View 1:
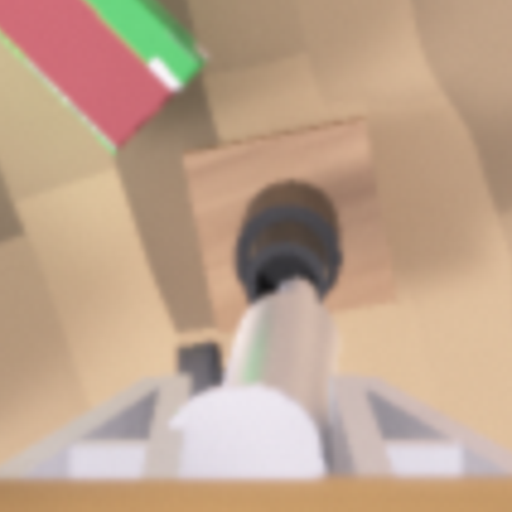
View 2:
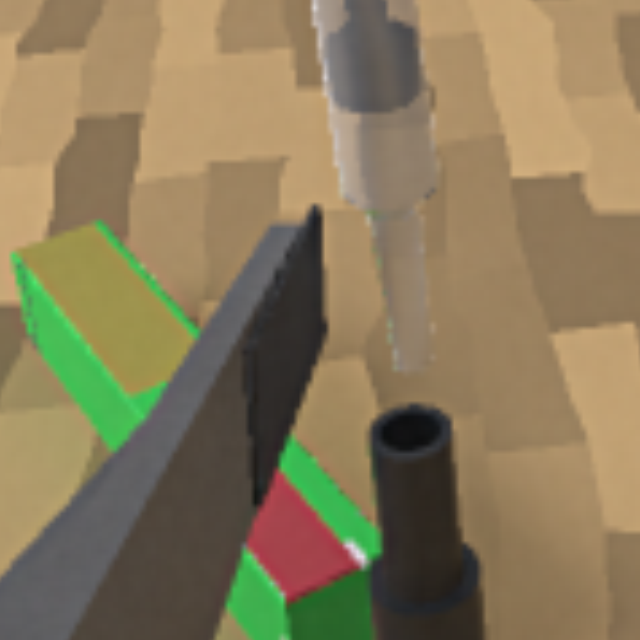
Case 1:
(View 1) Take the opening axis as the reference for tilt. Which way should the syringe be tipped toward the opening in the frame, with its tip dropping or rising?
dropping

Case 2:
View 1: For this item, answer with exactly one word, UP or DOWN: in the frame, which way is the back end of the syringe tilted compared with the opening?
DOWN

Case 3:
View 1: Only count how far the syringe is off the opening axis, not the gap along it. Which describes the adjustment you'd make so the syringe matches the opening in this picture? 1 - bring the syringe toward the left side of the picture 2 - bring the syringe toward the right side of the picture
1

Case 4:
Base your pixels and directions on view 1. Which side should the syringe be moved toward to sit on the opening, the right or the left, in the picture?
left

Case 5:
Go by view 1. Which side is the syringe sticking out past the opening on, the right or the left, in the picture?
right
